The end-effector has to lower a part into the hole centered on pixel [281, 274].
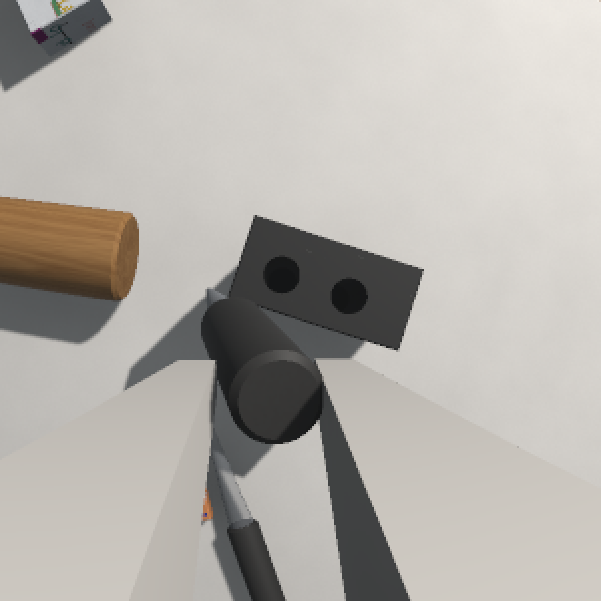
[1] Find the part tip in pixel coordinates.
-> (209, 290)
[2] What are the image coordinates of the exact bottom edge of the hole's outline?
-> (281, 293)
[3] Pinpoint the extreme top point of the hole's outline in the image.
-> (281, 256)
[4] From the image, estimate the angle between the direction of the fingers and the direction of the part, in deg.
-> 11.6
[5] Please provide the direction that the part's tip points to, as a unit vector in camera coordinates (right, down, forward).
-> [-0.21, -0.05, 0.98]
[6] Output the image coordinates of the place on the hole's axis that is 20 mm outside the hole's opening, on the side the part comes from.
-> (280, 269)
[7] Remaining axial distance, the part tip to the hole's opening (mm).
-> Hard to tell when looking along the axis: probably 0 to 12 mm. A side view would settle it.
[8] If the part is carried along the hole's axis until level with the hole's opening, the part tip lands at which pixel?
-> (210, 291)
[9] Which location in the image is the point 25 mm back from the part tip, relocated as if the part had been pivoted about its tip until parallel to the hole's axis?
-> (195, 287)
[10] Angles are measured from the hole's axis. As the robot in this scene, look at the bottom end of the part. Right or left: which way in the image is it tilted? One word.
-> left
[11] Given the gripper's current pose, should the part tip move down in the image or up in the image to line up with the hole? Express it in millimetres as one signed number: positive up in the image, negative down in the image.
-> 4.4
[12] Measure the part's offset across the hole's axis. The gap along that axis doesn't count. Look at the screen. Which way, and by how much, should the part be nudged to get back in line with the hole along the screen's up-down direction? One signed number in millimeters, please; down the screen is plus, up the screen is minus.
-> -4.4 mm
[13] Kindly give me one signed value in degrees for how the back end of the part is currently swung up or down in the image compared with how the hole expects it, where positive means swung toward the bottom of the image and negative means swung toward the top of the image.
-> +10.0°
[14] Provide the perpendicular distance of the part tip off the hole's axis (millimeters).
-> 18.9
